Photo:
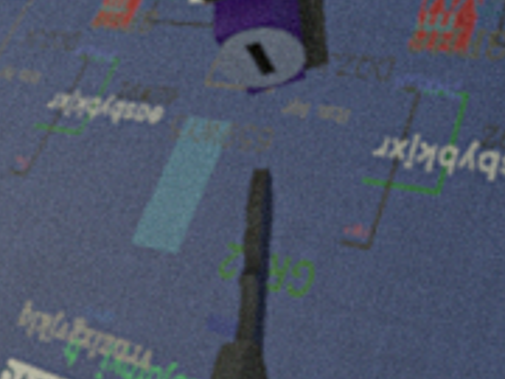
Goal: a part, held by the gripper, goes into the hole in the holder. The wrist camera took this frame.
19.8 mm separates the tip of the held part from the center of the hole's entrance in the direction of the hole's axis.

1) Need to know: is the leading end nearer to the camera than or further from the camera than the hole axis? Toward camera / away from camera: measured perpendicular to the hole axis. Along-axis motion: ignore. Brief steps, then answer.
Leading end at [263, 172], hole at [260, 58]
Gap along the axis ≈ 19.8 mm
Pushed straight in, it lands at [257, 64]
Its miss has a component of 5.7 px further from the camera
Scale that way ≈ 4.34 px/mm
Offset = 5.7 / 4.34 = 1.3 mm
=> further

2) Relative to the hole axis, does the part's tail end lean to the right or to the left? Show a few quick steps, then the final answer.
Leading end at [263, 172]
20 mm back along its center line: [250, 315]
If it were straight, that would be at [269, 310]
The difference has a component of 19.3 px to the left
At about 8.23 px/mm, that's 19.3 / 8.23 = 2.3 mm
Its tail end leans asin(2.3 / 20) = 7° that way, so its leading end points to the right
=> left

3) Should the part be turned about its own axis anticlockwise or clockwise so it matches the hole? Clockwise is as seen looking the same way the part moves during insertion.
anticlockwise

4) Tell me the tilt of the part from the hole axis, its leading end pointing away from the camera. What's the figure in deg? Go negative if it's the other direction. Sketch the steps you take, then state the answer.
Leading end at [263, 172]
20 mm back along its center line: [250, 315]
If it were straight, that would be at [269, 310]
The difference has a component of 4.2 px further from the camera
At about 4.03 px/mm, that's 4.2 / 4.03 = 1.0 mm
Its tail end leans asin(1.0 / 20) = 3° that way, so its leading end points nearer to the camera
=> -3
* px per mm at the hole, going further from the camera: 4.4
